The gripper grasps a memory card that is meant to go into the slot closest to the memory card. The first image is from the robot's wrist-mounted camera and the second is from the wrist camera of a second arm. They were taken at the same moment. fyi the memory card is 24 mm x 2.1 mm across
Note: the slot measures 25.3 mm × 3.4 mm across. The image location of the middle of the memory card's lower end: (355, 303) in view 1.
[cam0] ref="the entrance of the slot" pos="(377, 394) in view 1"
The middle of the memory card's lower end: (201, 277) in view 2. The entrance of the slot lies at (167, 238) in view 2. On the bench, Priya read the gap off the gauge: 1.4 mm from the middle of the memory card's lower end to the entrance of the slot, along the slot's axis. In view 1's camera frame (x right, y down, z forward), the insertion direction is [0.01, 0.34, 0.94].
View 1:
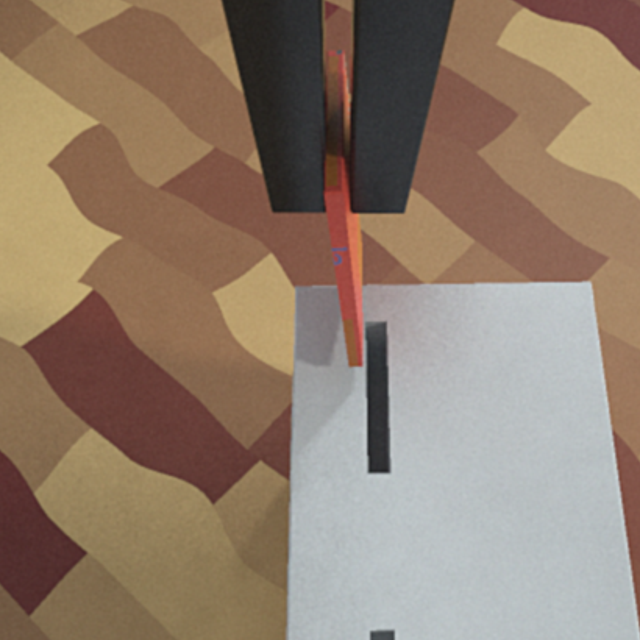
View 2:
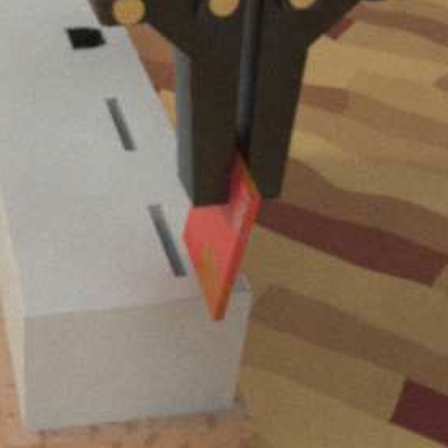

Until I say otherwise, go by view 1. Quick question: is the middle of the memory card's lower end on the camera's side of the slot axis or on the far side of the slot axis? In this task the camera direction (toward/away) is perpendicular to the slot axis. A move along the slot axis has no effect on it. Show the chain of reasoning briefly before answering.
View 1: lower end at (355, 303), slot at (377, 394)
View 2: lower end at (201, 277), slot at (167, 238)
Let g be the gap along the axis, d the offset away from view 1's camera, and s the offset to the right in view 1
s ≈ -3.3 mm
In view 1 it looks 13.8 mm out along the axis: 0.47 g + 0.88 d + 0.03 s = 13.8
In view 2 it looks -7.1 mm out along the axis: 0.79 g - 0.58 d - 0.18 s = -7.1
Solving: g = 1.3 mm, d = 15.1 mm
Answer: far side

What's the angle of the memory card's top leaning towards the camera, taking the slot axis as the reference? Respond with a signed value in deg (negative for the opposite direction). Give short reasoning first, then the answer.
Lower end at (355, 303)
30 mm back along its center line: (336, 132)
If it were straight, that would be at (351, 150)
The difference has a component of 19.5 px away from the camera
At about 6.68 px/mm, that's 19.5 / 6.68 = 2.9 mm
Its top leans asin(2.9 / 30) = 6° that way, so its lower end points towards the camera
Answer: -6

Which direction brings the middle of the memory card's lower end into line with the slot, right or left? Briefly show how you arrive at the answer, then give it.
Lower end at (355, 303), slot at (377, 394)
Gap along the axis ≈ 1.4 mm
Pushed straight in, it lands at (355, 308)
Its miss has a component of 21.6 px left
Scale that way ≈ 6.59 px/mm
Offset = 21.6 / 6.59 = 3.3 mm
Answer: right

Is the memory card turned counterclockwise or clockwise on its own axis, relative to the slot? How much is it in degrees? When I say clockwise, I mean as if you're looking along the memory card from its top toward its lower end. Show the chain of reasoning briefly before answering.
Across its lower end, its midline runs from (348, 303) to (362, 302)
Matched to the slot, that would run from (348, 303) to (362, 302)
So it's rolled about 0°
Answer: 0°

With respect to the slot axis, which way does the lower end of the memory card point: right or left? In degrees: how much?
right, 3°
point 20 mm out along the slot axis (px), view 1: (379, 317)
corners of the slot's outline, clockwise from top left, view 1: (365, 321), (387, 321), (391, 473), (367, 473)
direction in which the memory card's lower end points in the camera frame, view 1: [0.07, 0.43, 0.90]
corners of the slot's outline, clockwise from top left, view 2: (146, 205), (161, 203), (190, 275), (174, 277)
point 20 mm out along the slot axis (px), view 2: (176, 161)
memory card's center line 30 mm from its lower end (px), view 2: (232, 161)
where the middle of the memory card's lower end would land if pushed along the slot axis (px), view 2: (200, 282)

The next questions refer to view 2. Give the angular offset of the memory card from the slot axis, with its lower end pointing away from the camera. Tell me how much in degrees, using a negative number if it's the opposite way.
4

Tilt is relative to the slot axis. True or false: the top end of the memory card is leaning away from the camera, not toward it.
False
